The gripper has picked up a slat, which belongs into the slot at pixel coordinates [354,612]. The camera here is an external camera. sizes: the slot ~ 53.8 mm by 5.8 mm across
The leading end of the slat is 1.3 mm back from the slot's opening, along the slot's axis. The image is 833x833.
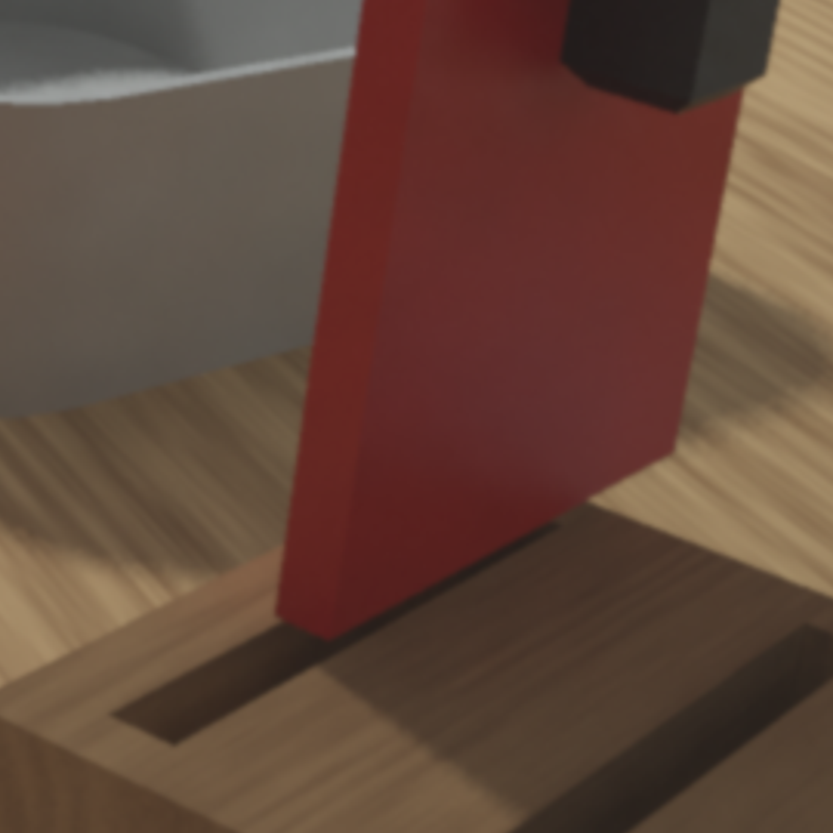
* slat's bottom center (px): [489, 530]
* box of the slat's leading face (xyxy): [273, 436, 673, 642]
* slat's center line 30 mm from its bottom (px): [549, 177]
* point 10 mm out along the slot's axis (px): [373, 492]
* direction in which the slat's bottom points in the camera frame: [-0.13, 0.92, 0.37]
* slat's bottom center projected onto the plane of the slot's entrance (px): [487, 544]
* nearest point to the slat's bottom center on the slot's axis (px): [357, 597]
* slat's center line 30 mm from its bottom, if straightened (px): [551, 178]
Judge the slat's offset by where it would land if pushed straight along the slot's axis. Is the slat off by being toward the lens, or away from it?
Away from the lens, 16.2 mm.
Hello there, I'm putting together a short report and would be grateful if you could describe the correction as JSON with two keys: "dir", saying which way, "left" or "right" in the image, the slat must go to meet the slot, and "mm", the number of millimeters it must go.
{"dir": "left", "mm": 9.3}
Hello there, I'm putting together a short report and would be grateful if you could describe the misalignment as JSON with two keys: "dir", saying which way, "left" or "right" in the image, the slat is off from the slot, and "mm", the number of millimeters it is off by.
{"dir": "right", "mm": 9.3}
